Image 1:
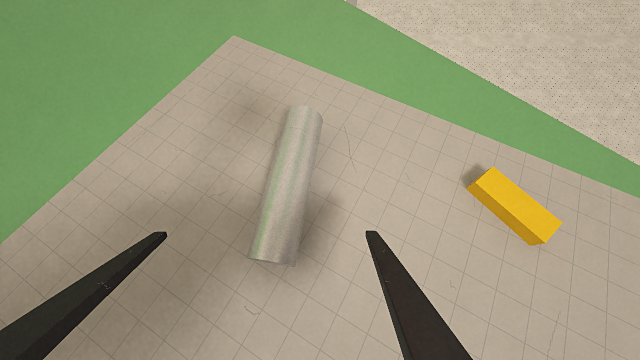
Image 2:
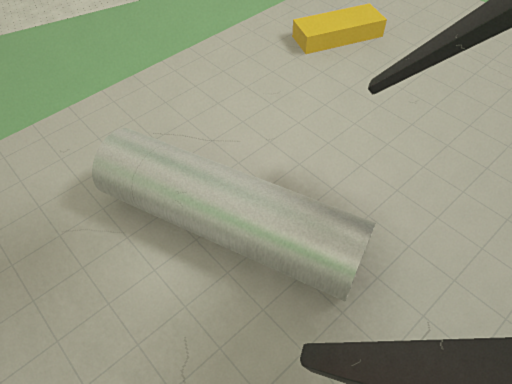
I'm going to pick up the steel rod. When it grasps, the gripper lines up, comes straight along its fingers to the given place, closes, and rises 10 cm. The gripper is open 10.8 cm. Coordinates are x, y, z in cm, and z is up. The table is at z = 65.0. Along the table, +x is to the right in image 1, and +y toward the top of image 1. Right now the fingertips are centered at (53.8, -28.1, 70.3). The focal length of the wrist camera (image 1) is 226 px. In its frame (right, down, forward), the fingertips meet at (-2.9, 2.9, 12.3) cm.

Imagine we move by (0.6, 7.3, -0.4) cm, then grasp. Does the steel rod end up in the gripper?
No

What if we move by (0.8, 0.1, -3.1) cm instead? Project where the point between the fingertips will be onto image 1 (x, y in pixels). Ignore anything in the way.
(289, 240)

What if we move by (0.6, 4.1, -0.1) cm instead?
(282, 167)

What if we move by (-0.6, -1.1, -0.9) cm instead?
(257, 257)
